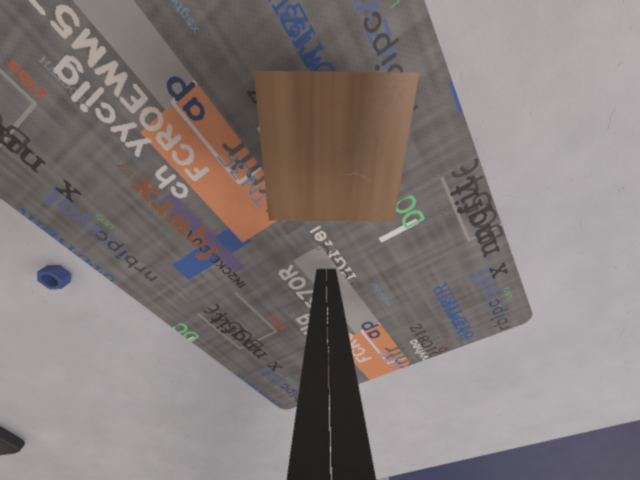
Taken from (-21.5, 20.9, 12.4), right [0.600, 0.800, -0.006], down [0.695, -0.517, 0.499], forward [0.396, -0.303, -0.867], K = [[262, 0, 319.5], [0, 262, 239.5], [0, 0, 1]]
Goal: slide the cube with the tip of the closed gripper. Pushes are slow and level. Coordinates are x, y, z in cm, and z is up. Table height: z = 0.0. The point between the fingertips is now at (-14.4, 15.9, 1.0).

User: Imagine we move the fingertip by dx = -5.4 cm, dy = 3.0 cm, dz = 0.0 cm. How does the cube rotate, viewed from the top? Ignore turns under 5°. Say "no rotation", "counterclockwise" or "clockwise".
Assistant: clockwise

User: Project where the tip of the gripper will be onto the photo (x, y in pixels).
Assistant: (309, 159)

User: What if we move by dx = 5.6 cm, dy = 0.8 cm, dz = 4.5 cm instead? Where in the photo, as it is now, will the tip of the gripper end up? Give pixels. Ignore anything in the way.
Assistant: (412, 400)

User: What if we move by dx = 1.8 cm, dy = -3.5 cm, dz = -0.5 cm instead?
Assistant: (299, 313)

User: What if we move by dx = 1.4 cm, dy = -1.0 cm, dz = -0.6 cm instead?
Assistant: (326, 290)

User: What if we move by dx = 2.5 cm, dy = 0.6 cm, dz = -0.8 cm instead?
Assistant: (358, 288)

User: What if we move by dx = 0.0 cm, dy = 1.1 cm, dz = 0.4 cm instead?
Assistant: (343, 269)
